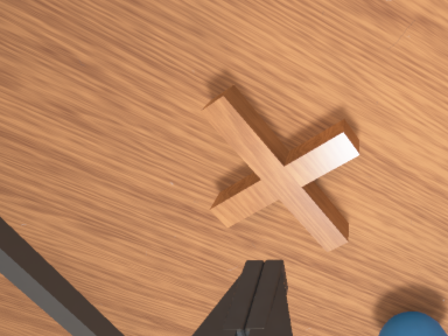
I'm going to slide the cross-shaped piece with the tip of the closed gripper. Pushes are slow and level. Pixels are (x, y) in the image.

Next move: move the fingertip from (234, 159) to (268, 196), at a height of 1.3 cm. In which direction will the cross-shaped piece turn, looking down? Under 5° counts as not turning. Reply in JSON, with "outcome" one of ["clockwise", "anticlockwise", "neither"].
{"outcome": "anticlockwise"}
